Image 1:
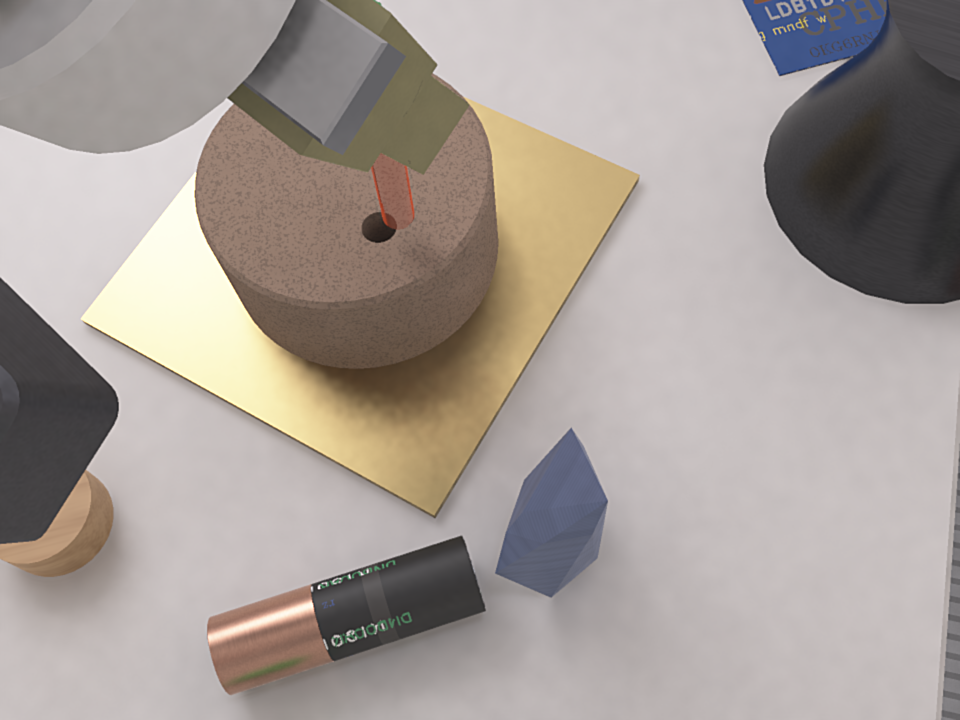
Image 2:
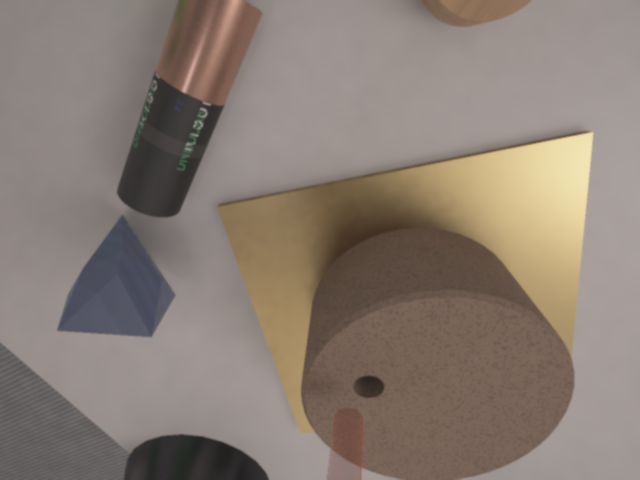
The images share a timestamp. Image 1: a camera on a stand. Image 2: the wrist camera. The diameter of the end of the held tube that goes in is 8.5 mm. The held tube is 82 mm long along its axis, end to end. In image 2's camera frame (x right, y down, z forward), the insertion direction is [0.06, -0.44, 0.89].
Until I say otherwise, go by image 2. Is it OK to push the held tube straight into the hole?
Not yet. Tilt the held tube's tail end 4 deg to the right and 2 deg further from the camera, pivoting on its tip. Shift the held tube 6.3 mm to the right and 2.5 mm nearer to the camera. Then push it straight in.
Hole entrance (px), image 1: [379, 227]
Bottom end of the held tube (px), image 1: [398, 216]
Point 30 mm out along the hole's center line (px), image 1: [361, 164]
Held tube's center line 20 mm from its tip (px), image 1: [391, 179]
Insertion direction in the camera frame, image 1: [0.05, 0.39, 0.92]
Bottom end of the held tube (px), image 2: [349, 416]
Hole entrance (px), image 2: [368, 387]
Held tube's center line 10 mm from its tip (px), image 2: [346, 448]
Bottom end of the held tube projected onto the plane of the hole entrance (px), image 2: [348, 392]
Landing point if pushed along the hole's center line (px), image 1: [402, 232]
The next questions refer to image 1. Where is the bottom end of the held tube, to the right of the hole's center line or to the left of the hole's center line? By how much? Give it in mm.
5.8 mm right
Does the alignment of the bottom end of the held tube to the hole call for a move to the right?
No
